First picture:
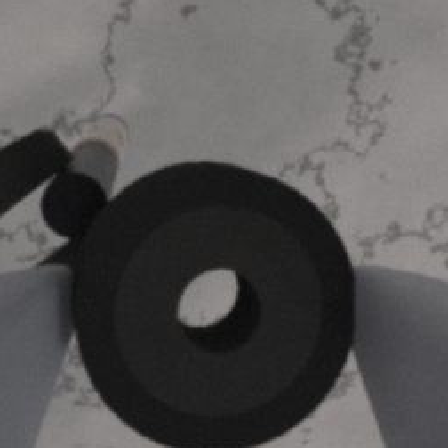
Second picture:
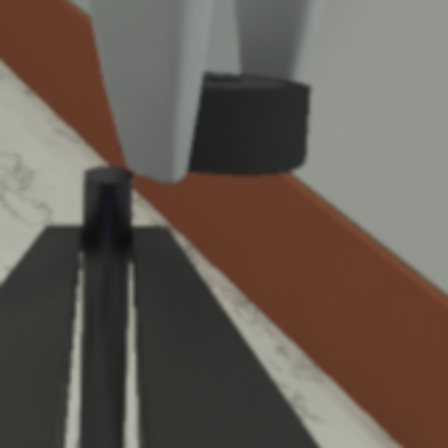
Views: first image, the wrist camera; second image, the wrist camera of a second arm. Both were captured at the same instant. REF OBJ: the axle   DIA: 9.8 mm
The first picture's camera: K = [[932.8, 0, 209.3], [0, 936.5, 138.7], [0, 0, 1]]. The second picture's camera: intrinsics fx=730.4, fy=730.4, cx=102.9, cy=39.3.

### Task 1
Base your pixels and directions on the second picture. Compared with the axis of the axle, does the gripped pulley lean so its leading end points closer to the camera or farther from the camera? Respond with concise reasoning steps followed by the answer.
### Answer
If it were straight, the gripped pulley would be seen about 73° from end-on
It's seen about 79° from end-on
Its back end leans 79 - 73 = 6° farther from the camera, so its leading end points closer to the camera
Final answer: Closer
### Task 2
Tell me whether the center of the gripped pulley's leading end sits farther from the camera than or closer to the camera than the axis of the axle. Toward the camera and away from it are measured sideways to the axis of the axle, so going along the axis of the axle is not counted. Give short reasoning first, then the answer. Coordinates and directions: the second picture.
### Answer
Leading end at x=210, y=155, axle at x=108, y=173
Gap along the axis ≈ 2.1 mm
Pushed straight on, it lands at x=210, y=165
Its miss has a component of 13.7 px farther from the camera
Scale that way ≈ 1.62 px/mm
Offset = 13.7 / 1.62 = 8.5 mm
Final answer: Farther
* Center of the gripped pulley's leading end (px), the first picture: x=200, y=288
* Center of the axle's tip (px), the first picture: x=74, y=205
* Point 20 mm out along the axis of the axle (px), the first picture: x=63, y=229
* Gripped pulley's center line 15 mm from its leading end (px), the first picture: x=219, y=310
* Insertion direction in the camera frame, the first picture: [-0.07, -0.08, 0.99]
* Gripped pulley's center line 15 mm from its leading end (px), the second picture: x=215, y=81
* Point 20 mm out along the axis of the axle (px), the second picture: x=110, y=72
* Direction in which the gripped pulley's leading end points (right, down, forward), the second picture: [-0.05, 1.00, 0.04]
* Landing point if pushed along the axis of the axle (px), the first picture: x=199, y=285
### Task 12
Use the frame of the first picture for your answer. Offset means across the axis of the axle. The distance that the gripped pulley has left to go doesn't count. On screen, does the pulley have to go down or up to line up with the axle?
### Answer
Up
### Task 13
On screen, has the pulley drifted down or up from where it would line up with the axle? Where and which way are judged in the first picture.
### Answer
Down
